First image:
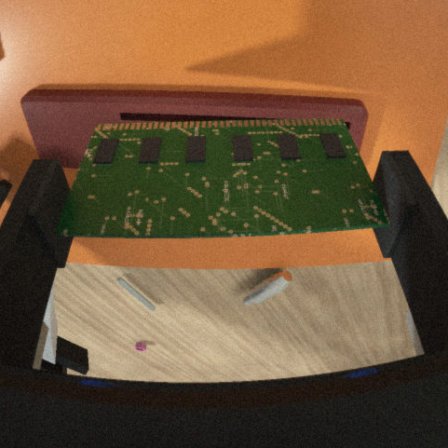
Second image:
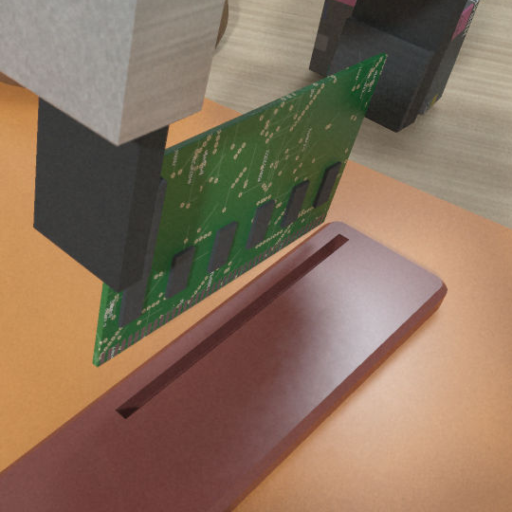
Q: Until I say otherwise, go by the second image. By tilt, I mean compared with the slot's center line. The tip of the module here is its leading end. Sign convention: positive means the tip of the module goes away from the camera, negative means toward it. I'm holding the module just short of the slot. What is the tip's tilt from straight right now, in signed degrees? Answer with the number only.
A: -5.4
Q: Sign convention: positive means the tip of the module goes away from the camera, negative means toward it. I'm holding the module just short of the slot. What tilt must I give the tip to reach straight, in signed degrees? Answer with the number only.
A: 5.4
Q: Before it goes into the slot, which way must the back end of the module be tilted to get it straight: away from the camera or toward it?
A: The back end must be tilted 5.4° toward the camera.
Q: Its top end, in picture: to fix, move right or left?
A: left
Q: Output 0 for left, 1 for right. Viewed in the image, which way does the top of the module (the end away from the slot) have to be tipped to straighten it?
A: 0
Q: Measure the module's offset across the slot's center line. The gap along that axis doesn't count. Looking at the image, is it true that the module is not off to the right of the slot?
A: Yes
